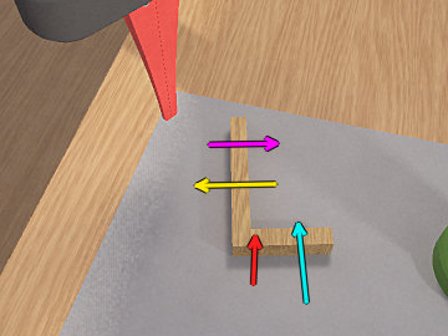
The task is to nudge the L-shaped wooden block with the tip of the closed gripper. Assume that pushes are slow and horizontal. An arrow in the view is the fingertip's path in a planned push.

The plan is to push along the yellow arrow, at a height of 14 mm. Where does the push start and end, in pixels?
From [275, 184] to [197, 185]

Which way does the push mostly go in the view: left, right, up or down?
left

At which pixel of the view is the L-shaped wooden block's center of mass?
[255, 200]

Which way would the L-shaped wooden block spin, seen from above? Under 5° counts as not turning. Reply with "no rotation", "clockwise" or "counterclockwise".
counterclockwise
